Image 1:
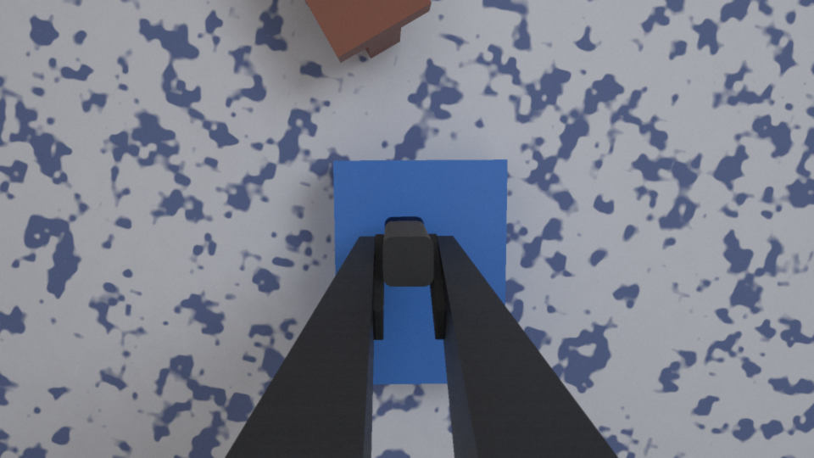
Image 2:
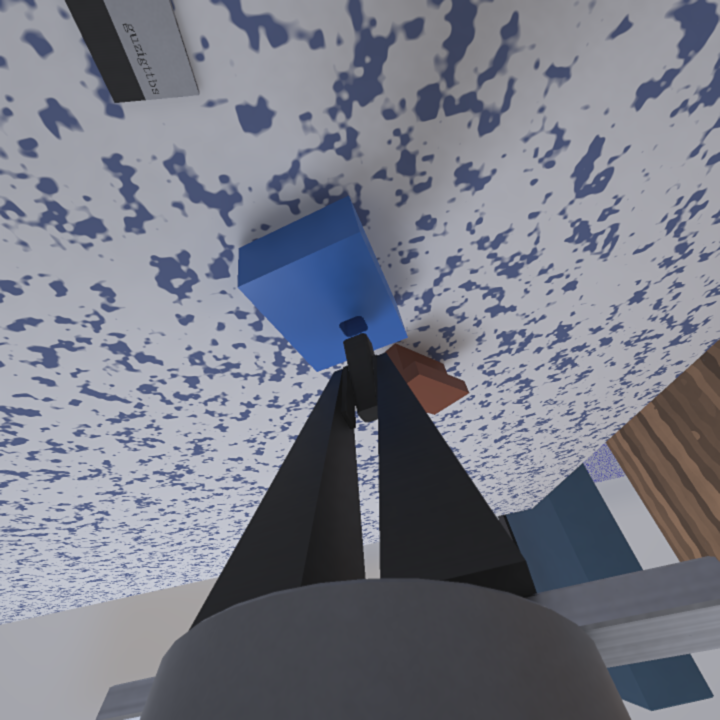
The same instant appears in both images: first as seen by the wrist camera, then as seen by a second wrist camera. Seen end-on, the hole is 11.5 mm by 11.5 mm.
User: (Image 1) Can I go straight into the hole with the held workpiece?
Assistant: Yes. It's lined up and straight, so guide it straight in.

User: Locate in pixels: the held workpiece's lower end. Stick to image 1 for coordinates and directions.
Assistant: [404, 240]

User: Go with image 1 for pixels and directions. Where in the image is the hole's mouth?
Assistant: [404, 236]

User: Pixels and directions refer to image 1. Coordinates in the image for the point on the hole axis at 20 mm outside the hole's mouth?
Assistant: [405, 245]

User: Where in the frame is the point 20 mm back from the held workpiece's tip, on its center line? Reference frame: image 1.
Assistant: [406, 251]

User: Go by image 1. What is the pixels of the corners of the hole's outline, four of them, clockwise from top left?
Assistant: [384, 217], [423, 216], [423, 255], [384, 255]

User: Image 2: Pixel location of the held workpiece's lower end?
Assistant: [357, 343]

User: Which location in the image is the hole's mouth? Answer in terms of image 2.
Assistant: [353, 326]

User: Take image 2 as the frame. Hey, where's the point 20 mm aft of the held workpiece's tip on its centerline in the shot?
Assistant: [366, 380]

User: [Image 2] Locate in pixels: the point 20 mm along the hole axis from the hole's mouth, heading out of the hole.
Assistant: [361, 361]

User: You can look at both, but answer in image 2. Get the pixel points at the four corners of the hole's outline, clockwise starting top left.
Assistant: [337, 324], [361, 314], [369, 329], [347, 338]

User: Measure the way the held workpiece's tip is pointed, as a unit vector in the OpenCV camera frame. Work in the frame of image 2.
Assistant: [-0.18, -0.79, 0.59]

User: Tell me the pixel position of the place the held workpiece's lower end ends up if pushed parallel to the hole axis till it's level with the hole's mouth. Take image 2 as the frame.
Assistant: [354, 326]

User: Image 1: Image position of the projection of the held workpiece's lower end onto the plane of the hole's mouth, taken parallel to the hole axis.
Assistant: [404, 236]

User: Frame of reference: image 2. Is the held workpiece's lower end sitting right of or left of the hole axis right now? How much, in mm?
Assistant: 0 mm
